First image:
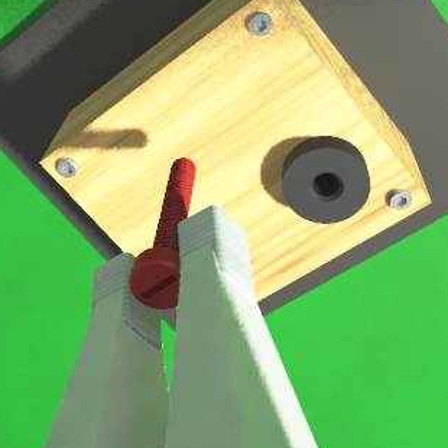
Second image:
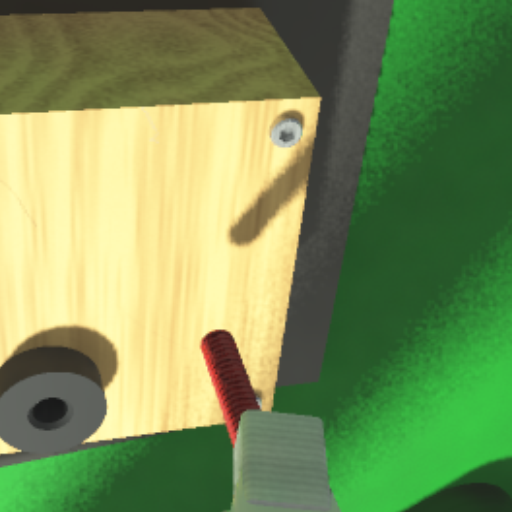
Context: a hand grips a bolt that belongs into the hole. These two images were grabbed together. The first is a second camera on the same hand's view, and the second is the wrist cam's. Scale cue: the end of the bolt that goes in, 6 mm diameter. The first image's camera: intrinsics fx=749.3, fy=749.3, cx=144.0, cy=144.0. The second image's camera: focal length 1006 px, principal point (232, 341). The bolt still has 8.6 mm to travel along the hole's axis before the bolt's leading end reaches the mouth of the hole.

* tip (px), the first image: (183, 168)
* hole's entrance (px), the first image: (326, 186)
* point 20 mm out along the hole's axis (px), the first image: (332, 231)
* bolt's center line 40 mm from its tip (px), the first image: (162, 273)
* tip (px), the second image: (216, 341)
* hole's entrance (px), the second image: (50, 414)
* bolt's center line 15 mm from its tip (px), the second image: (238, 402)
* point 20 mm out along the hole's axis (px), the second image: (67, 498)
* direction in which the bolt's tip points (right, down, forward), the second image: [-0.24, -0.64, 0.73]
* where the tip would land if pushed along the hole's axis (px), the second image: (204, 309)
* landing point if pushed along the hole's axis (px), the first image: (187, 151)

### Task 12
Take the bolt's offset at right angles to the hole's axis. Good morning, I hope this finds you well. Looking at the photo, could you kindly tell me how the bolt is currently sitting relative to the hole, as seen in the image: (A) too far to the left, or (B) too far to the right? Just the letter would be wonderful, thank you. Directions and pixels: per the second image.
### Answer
B

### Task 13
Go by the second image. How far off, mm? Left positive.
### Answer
-31.2 mm

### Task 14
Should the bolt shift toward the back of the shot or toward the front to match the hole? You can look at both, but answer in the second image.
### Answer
Toward the back

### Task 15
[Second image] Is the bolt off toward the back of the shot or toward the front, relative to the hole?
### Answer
Toward the front
